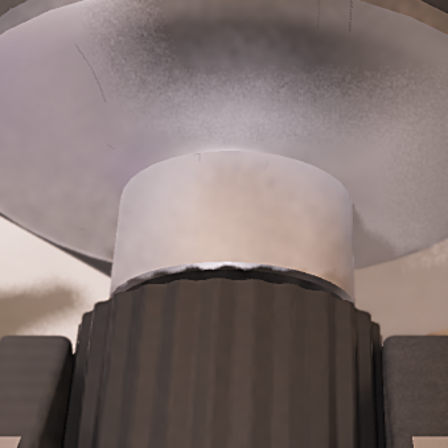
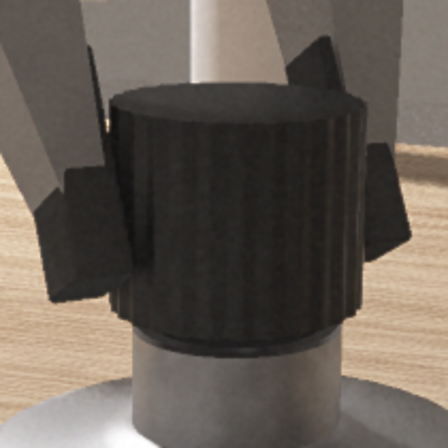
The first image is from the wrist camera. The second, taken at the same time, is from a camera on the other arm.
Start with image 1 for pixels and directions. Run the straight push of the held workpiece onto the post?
Yes. It's lined up and straight, so guide it straight on.
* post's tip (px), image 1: (232, 316)
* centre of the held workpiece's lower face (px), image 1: (231, 337)
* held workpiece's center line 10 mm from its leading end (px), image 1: (227, 425)
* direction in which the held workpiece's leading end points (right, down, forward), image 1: [0.00, -0.81, 0.58]
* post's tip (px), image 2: (238, 320)
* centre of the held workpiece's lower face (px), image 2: (237, 301)
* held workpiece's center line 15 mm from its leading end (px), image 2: (238, 197)
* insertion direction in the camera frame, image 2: [-0.04, 0.98, 0.18]
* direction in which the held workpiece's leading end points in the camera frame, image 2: [-0.04, 0.98, 0.18]
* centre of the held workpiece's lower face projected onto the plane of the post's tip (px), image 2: (237, 319)
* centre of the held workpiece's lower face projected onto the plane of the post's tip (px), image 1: (232, 315)

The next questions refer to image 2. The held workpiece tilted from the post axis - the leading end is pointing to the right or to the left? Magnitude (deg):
0°
